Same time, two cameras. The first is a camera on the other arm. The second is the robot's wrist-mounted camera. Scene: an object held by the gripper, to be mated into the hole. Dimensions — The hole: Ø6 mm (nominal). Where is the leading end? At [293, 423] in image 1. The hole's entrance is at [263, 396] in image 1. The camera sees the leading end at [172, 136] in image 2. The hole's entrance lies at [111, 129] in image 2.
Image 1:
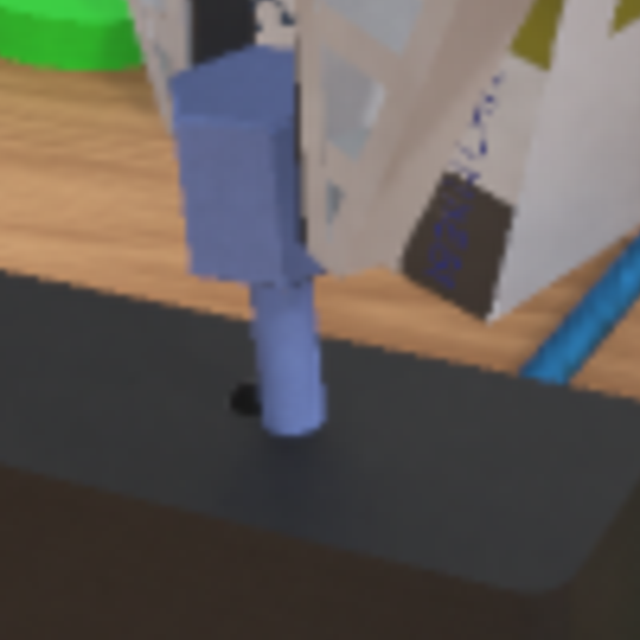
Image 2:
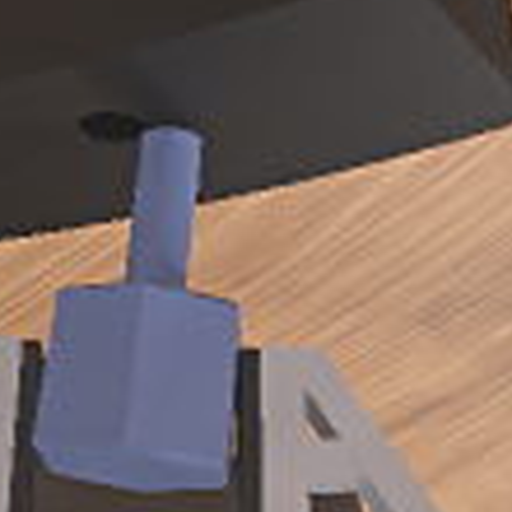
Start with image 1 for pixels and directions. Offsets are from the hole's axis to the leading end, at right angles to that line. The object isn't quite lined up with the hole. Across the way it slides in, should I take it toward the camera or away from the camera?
away
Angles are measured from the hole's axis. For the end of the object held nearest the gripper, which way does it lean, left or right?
left
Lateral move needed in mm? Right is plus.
-2.4 mm
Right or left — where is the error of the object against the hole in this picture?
Right
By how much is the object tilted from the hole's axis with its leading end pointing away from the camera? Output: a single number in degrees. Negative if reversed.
-2
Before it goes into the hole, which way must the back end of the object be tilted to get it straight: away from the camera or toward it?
The back end must be tilted 2° toward the camera.
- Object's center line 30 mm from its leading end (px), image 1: [263, 97]
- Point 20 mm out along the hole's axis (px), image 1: [251, 191]
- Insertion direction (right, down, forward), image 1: [0.13, 0.83, 0.54]
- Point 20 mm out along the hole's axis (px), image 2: [92, 336]
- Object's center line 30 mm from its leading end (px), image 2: [133, 458]
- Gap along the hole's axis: 0.3 mm
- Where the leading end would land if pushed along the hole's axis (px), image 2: [172, 134]
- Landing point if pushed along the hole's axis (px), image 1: [293, 425]
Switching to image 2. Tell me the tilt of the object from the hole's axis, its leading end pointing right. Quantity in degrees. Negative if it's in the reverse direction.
3
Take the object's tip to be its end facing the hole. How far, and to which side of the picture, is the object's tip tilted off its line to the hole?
3° to the right
